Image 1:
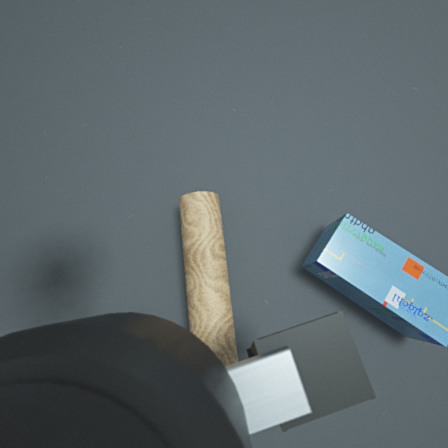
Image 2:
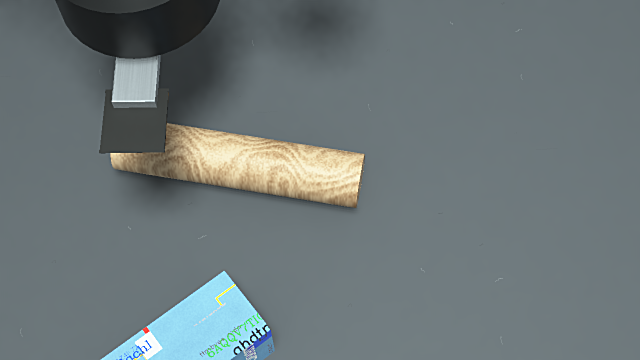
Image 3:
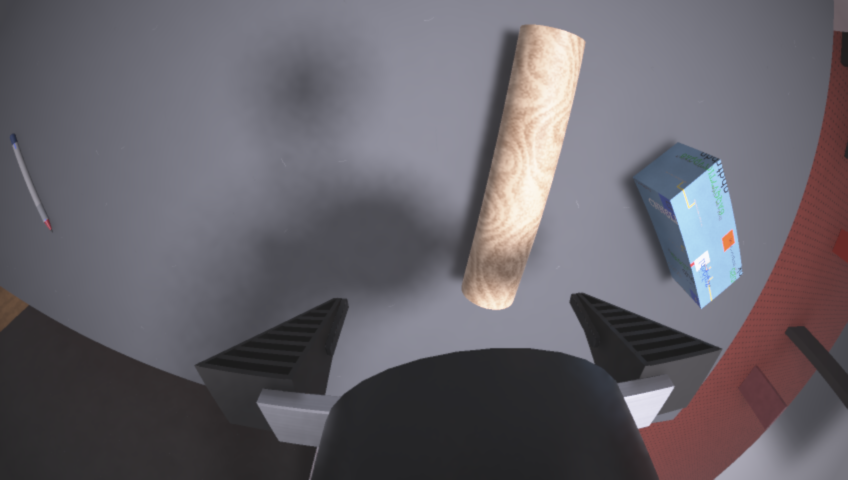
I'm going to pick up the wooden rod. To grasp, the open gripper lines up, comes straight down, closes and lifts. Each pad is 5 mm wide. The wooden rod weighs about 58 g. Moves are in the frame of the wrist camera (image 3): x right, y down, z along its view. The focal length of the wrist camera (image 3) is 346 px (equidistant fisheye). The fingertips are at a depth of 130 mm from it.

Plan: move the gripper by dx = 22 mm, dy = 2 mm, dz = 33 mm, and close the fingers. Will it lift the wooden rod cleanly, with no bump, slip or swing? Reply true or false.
false

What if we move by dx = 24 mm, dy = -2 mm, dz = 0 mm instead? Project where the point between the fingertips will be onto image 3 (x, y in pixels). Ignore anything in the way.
(522, 296)

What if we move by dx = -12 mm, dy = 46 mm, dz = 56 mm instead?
(429, 364)
